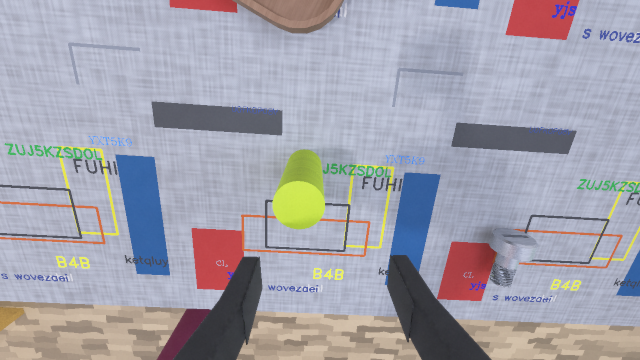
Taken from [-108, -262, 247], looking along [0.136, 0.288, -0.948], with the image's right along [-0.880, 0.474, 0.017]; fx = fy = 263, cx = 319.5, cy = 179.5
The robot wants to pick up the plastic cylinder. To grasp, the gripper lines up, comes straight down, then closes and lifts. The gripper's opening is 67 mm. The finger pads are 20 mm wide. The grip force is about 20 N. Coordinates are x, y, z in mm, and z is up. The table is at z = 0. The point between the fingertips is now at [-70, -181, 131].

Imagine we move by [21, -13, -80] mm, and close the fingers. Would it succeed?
No.
